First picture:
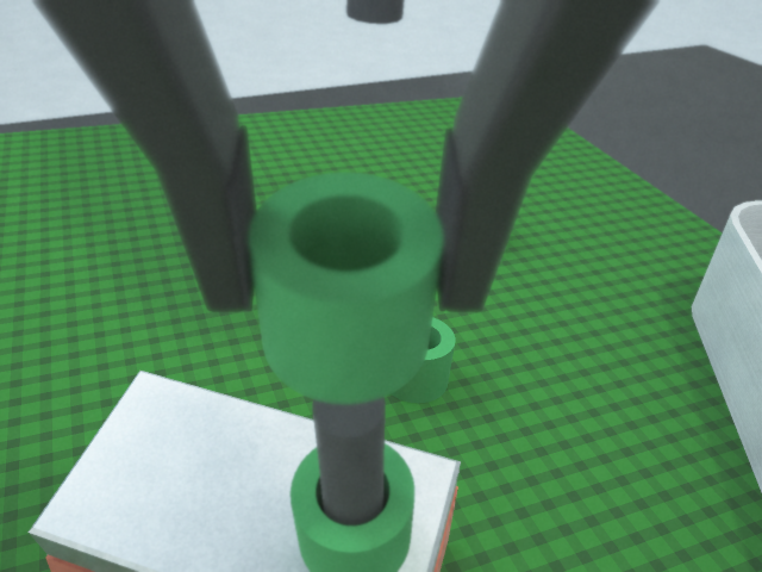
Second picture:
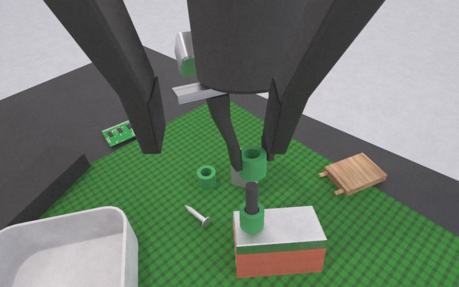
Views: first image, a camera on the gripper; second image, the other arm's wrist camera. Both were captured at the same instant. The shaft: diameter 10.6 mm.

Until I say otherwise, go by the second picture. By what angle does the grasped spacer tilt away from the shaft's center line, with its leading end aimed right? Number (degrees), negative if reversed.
1.4

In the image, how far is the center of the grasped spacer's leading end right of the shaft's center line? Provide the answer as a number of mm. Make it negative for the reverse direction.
0.6

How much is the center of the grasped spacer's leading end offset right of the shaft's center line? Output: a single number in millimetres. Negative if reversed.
0.6

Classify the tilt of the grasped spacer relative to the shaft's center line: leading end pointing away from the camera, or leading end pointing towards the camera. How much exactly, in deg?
1.2° away

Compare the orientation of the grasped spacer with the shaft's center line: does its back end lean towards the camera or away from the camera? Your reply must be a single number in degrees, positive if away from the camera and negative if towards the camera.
-1.2

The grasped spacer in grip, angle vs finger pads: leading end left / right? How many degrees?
0.0°

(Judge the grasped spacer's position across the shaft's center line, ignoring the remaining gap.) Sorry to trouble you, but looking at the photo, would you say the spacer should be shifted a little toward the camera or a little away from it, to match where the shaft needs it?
away

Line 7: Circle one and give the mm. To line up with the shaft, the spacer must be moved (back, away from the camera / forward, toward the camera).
Back, away from the camera, 1.3 mm
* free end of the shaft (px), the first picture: (348, 405)
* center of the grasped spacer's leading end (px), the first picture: (346, 335)
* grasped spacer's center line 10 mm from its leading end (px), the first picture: (346, 282)
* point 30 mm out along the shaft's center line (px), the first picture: (342, 257)
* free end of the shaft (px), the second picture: (251, 185)
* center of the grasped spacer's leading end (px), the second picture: (252, 172)
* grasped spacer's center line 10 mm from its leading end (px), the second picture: (252, 162)
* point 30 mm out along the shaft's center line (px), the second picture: (251, 155)
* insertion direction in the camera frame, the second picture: [0.04, 0.85, 0.52]
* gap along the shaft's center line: 14.1 mm
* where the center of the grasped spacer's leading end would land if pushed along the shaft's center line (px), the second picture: (252, 186)
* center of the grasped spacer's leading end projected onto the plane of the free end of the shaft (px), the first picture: (348, 397)

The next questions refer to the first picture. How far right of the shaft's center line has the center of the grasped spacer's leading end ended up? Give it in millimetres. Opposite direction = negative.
0.1

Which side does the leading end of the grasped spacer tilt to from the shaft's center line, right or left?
left

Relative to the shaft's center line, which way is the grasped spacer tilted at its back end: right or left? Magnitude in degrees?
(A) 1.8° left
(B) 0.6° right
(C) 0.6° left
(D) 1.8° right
D
